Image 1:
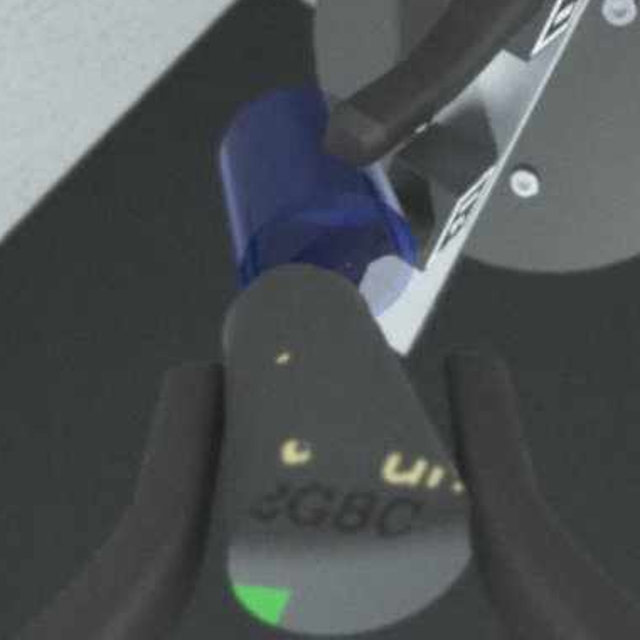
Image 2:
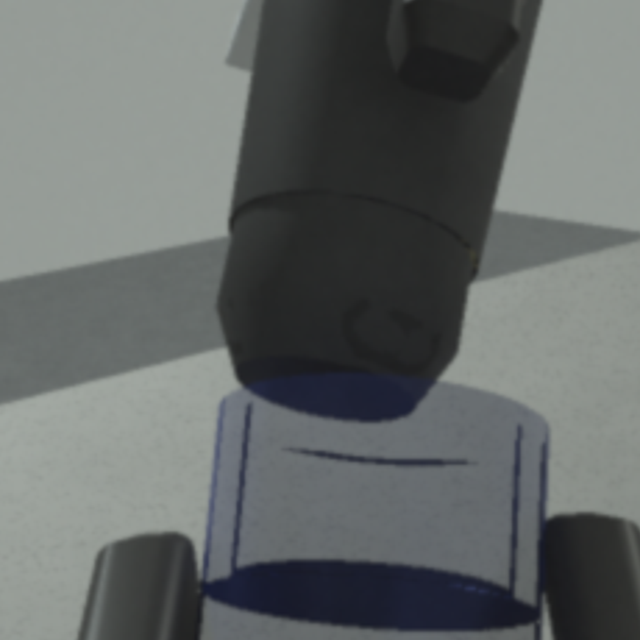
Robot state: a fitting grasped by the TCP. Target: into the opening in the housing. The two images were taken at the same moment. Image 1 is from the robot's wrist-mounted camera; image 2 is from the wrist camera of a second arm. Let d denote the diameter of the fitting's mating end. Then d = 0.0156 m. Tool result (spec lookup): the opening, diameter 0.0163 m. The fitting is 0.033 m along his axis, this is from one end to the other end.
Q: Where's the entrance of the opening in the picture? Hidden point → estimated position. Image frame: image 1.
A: (329, 267)
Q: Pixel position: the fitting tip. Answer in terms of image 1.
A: (292, 309)
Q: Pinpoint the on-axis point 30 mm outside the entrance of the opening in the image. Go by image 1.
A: (394, 487)
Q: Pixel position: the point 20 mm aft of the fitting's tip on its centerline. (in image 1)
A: (324, 434)
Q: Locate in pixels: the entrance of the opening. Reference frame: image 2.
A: (382, 424)
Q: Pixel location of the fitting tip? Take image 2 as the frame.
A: (324, 391)
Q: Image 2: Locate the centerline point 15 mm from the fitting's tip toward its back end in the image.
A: (366, 176)
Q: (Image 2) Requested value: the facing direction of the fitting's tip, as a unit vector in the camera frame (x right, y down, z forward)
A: [-0.19, 0.93, -0.32]
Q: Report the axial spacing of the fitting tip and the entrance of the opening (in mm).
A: 2.9
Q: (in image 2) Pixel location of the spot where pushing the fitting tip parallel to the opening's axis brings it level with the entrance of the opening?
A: (320, 436)
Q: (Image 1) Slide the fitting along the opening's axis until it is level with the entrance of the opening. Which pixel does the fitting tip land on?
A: (288, 292)
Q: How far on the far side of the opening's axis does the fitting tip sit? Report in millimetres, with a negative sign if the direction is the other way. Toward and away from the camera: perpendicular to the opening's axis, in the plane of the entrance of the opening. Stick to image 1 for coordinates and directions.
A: 1.9
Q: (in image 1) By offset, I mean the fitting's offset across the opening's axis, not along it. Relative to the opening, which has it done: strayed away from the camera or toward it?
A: away
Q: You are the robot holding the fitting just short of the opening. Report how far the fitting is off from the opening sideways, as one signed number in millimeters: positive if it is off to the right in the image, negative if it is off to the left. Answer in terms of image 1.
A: -5.0 mm
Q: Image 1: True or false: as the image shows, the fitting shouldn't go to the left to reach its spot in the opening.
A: True
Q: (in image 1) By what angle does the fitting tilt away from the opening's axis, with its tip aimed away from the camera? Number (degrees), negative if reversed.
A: 6.2
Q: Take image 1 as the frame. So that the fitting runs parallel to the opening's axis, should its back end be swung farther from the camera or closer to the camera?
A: farther
